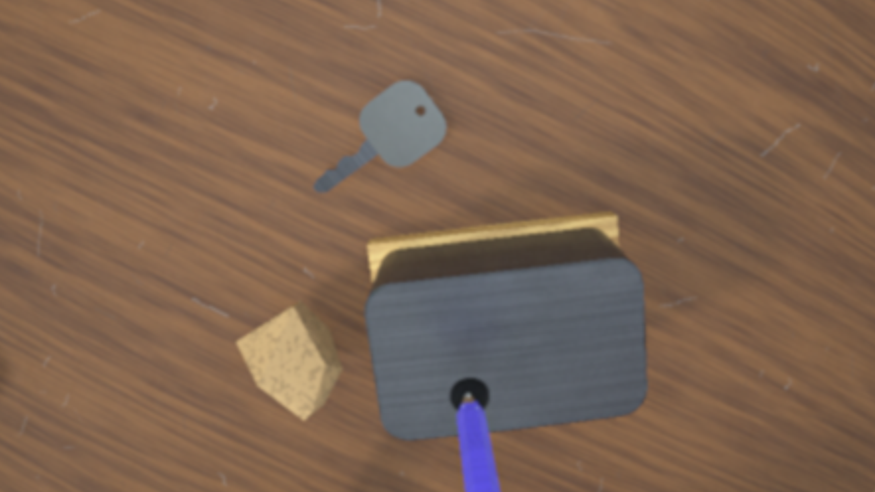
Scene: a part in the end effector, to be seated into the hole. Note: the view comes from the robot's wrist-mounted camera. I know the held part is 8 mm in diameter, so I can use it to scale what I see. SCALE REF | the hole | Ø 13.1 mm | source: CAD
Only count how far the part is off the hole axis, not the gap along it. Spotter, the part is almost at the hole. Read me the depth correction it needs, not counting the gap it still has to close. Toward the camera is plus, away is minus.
-5 mm
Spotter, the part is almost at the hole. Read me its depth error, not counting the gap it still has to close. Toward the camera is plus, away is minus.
+5 mm
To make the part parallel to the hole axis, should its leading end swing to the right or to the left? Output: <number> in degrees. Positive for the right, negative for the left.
3
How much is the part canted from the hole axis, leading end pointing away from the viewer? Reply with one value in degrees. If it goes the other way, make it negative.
-1
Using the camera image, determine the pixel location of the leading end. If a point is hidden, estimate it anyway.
x=467, y=395
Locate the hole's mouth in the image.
x=469, y=396
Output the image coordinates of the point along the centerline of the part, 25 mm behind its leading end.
x=473, y=432
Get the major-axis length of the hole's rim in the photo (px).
41
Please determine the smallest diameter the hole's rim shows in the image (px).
37
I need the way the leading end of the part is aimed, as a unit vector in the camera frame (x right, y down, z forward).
[-0.01, -0.22, 0.98]
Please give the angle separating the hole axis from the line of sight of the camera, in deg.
24
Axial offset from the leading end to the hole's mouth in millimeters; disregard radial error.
12 mm
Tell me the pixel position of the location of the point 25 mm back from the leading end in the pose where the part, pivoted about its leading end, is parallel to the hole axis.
x=469, y=431
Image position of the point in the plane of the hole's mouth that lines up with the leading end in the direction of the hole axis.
x=466, y=380
